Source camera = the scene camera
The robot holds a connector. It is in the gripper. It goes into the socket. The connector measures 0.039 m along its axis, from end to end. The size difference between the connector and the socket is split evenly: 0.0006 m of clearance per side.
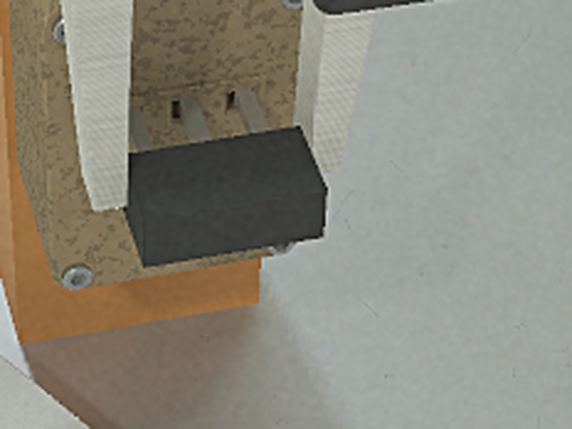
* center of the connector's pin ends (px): (186, 104)
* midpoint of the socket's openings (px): (183, 111)
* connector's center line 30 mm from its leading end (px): (224, 200)
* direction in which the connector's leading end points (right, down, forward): [-0.22, -0.73, 0.65]
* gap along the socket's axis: 0.02 cm
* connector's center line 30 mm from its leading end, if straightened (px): (224, 200)
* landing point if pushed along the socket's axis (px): (186, 104)

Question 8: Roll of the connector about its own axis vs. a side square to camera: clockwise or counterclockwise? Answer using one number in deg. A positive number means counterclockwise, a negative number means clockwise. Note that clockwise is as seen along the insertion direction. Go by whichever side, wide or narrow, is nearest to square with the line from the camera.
-17

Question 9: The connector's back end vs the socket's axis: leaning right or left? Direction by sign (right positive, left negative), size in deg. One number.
0

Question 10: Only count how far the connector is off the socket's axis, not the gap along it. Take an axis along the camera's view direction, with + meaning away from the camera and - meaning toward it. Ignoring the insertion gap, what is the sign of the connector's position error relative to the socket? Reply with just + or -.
-

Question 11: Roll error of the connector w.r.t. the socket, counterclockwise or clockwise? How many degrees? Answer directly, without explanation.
0°
